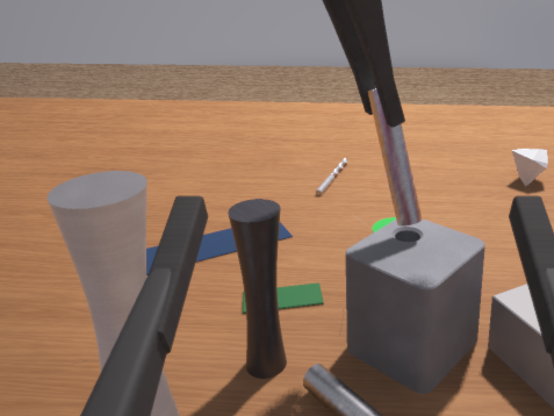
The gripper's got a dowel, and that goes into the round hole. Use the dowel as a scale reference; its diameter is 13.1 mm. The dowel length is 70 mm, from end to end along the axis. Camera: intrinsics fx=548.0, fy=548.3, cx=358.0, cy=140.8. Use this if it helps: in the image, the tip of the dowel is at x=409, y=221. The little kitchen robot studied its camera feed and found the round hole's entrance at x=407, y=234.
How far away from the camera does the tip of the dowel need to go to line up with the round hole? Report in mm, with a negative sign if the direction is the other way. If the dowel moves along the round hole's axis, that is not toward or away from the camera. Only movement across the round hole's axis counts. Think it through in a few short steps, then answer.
Leading end at x=409, y=221, round hole at x=407, y=234
Gap along the axis ≈ 8.5 mm
Pushed straight in, it lands at x=409, y=236
Its miss has a component of 2.3 px towards the camera
Scale that way ≈ 0.94 px/mm
Offset = 2.3 / 0.94 = 2.4 mm
Final answer: 2.4
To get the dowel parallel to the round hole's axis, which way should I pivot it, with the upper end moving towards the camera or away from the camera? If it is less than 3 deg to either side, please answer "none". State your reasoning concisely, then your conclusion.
If it were straight, the dowel would be seen about 62° from end-on
It's seen about 75° from end-on
Its upper end leans 75 - 62 = 13° away from the camera, so its leading end points towards the camera
Final answer: towards
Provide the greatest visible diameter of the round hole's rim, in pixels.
26
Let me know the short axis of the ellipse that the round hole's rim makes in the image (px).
13
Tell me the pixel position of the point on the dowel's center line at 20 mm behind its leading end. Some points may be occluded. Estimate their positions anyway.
x=401, y=184
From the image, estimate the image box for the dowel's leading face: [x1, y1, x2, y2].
[397, 217, 422, 226]
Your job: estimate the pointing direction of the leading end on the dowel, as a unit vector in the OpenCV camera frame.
[0.22, 0.97, 0.10]
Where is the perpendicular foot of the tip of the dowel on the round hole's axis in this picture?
x=408, y=219
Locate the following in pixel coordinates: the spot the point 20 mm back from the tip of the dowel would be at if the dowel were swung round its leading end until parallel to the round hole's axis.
x=410, y=186
